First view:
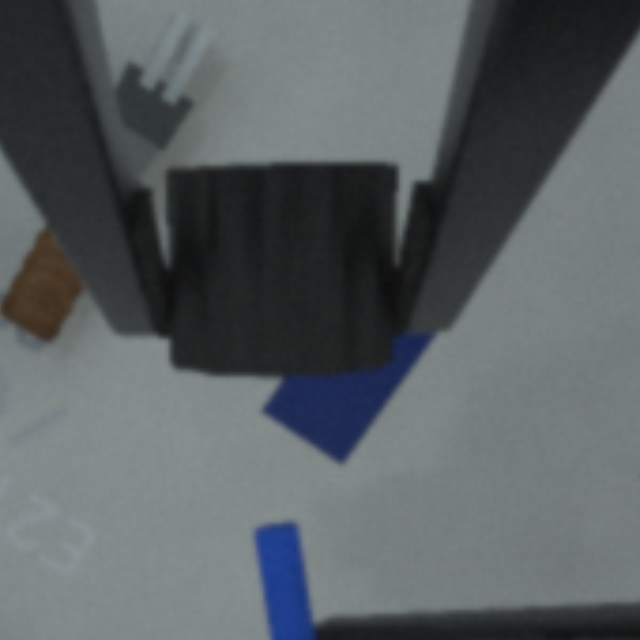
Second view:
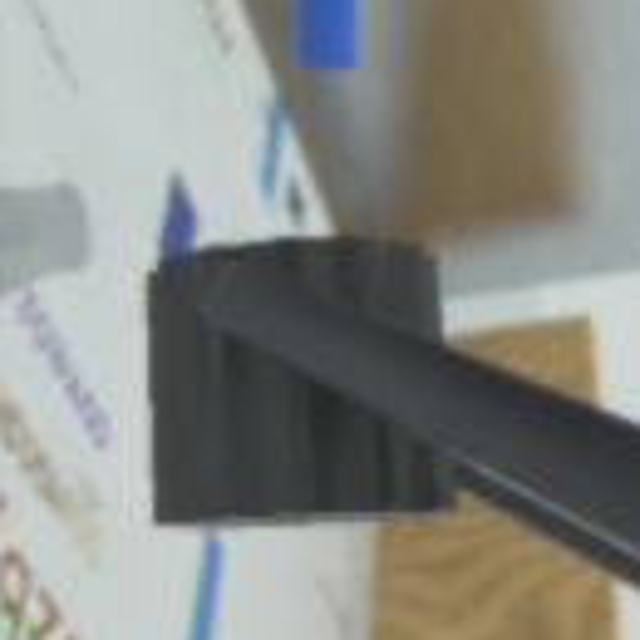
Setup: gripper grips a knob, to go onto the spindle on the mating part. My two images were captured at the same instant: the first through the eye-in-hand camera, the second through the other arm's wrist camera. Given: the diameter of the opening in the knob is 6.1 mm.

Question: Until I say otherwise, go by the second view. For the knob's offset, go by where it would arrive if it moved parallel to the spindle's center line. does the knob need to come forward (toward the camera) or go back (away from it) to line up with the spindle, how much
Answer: back, 3.4 mm
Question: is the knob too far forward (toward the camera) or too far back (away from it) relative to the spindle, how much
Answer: too far forward, 3.4 mm
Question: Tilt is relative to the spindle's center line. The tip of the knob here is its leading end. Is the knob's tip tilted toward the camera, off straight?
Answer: No.
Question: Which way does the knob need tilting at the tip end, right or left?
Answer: Right
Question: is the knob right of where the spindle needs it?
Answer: no
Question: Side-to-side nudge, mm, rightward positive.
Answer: 3.7 mm
